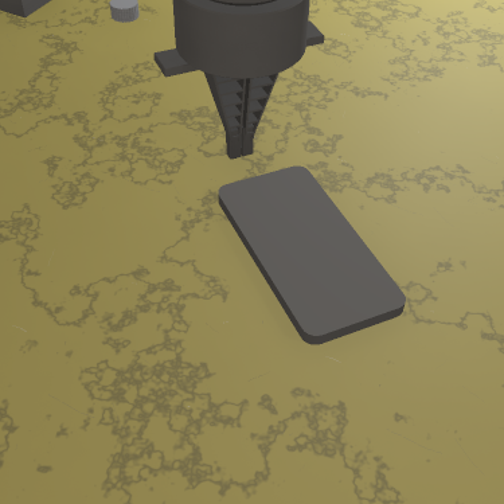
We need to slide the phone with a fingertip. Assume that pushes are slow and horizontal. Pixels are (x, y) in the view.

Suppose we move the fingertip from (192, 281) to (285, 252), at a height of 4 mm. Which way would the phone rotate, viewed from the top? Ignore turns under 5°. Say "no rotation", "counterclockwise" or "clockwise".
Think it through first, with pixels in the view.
In the view, it goes mostly right.
The center of mass is at (305, 246).
The push's line passes through the center of mass.
Pushing right, through the center of mass, slides it with almost no turn.
Answer: no rotation
